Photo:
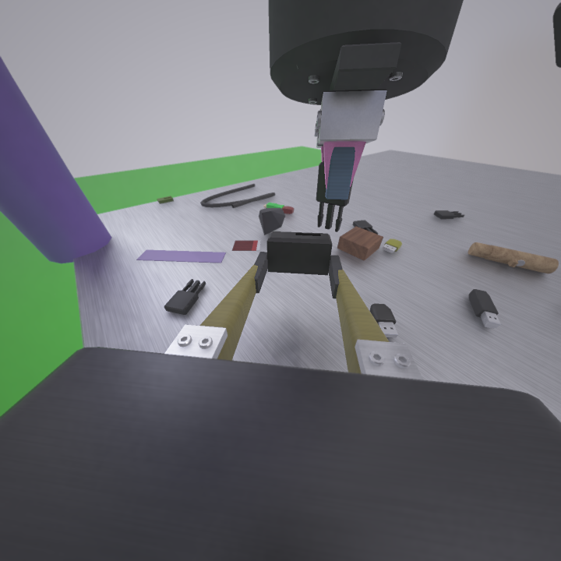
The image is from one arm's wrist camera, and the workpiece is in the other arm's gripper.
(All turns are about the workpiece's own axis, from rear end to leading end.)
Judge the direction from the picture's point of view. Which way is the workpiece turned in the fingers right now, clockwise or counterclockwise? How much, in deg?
Clockwise, 28°
